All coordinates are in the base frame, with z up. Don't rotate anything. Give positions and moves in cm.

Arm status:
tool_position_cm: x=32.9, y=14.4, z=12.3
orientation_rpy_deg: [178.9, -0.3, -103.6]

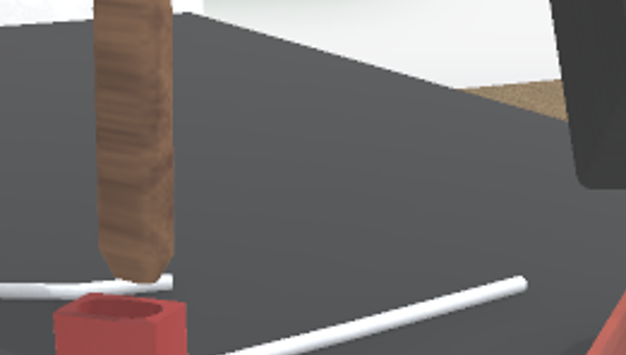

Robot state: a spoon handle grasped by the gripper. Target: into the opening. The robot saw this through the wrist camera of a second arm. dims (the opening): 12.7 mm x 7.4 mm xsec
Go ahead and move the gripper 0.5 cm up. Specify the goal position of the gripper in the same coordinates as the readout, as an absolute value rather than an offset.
x=32.9, y=14.4, z=12.8
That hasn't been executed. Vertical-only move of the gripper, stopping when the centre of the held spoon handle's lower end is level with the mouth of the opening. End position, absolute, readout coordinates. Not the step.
x=32.9, y=14.4, z=11.8
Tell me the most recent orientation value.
[178.9, -0.3, -103.6]
